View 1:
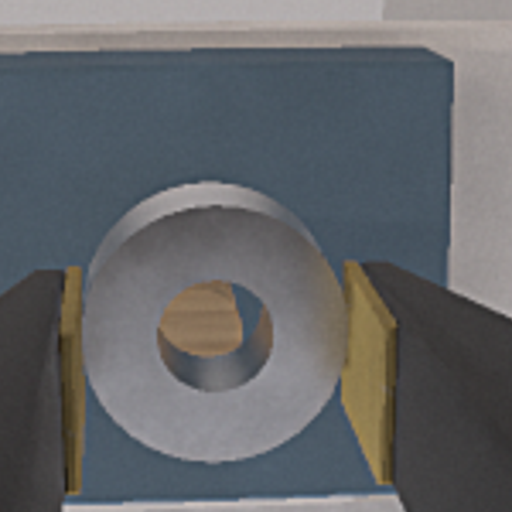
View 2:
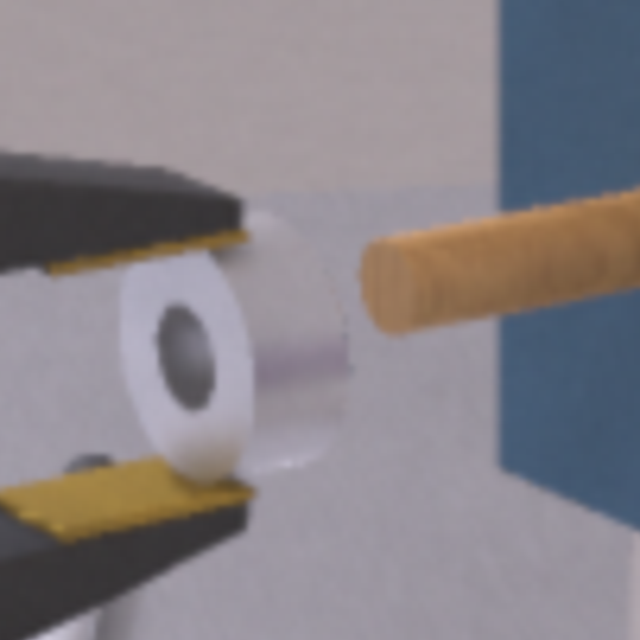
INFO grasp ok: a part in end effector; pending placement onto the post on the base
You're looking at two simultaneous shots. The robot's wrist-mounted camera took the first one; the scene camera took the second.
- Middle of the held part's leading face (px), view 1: (208, 304)
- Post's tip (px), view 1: (197, 333)
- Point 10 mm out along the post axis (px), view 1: (202, 359)
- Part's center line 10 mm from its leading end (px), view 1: (214, 332)
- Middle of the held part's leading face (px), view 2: (282, 338)
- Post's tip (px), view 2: (387, 287)
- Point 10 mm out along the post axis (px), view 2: (307, 302)
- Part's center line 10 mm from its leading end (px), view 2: (198, 355)
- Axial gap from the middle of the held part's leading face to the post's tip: 18.8 mm
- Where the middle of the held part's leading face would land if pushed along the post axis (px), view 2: (433, 308)
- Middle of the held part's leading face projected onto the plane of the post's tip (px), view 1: (198, 260)
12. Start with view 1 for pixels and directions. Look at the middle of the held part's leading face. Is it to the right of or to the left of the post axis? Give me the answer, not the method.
Right
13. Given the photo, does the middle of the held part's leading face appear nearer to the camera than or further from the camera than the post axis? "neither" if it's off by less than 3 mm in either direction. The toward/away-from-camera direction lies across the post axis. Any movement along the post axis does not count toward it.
Nearer
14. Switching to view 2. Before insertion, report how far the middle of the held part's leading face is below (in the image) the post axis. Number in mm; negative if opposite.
3.1
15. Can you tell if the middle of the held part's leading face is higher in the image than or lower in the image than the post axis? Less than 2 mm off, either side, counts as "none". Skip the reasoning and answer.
Lower
